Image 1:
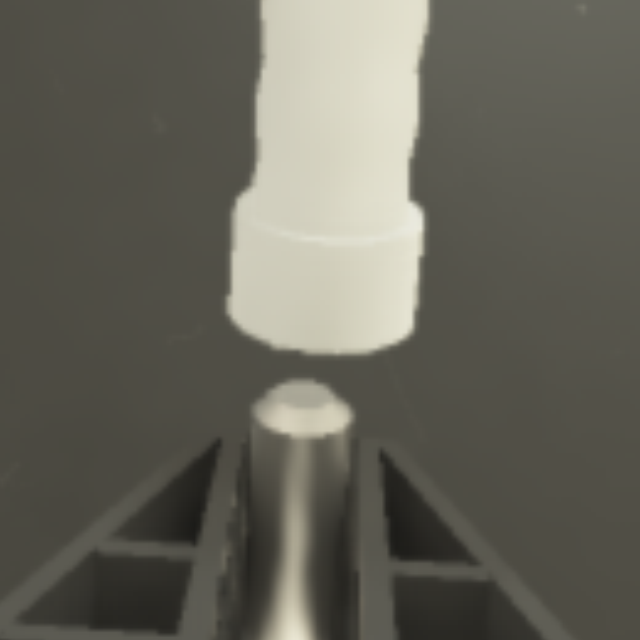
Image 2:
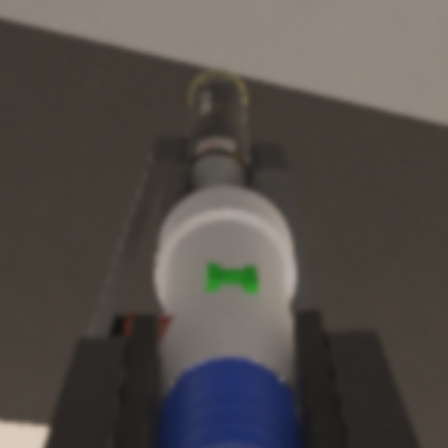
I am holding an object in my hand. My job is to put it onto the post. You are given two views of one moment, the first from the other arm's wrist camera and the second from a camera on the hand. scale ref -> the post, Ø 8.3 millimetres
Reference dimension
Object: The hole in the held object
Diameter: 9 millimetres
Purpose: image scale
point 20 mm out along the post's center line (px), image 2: (215, 295)
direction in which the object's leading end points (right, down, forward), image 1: [-0.07, 0.95, 0.29]
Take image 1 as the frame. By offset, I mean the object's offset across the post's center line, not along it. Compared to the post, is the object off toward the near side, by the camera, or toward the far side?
Toward the far side, 1.0 mm.
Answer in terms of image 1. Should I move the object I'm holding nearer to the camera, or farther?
I should move it nearer.
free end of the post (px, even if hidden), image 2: (216, 239)
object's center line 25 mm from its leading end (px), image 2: (227, 329)
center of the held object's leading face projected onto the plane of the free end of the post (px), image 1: (316, 390)
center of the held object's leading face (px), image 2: (225, 249)
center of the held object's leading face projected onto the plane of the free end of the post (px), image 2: (224, 232)
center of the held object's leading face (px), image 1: (321, 316)
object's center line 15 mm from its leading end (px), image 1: (334, 143)
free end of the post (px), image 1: (304, 394)
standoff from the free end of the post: 6.7 mm
